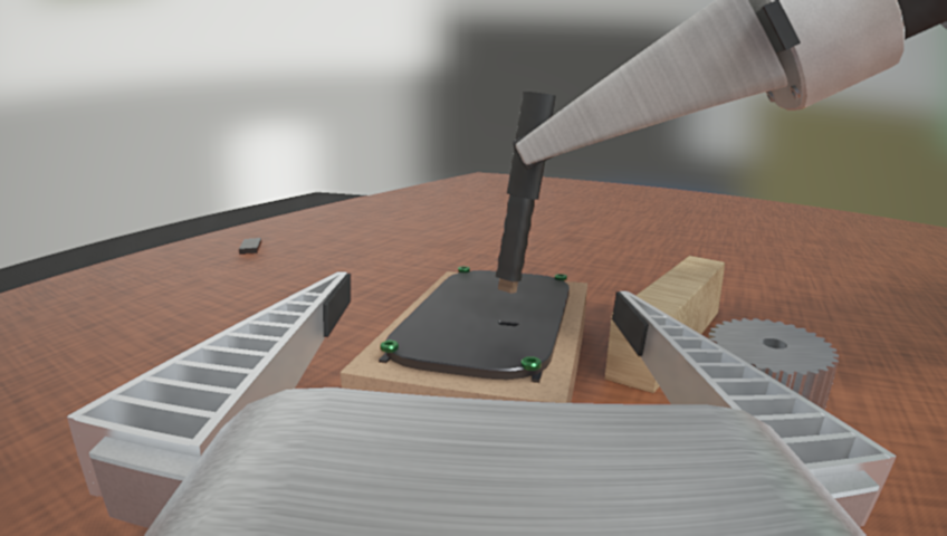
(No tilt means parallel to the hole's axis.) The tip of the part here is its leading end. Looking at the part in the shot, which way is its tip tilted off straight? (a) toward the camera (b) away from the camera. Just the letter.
a

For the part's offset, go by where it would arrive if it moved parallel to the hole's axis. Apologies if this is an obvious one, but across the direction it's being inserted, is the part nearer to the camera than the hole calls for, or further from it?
further

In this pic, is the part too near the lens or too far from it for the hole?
Too far

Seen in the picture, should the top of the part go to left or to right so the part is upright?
left

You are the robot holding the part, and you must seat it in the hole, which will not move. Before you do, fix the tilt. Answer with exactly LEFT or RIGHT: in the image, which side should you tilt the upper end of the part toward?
LEFT

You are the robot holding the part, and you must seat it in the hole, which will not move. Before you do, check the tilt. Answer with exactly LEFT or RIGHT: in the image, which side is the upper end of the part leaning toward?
RIGHT

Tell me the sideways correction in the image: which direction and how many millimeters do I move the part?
Right, 1.3 mm
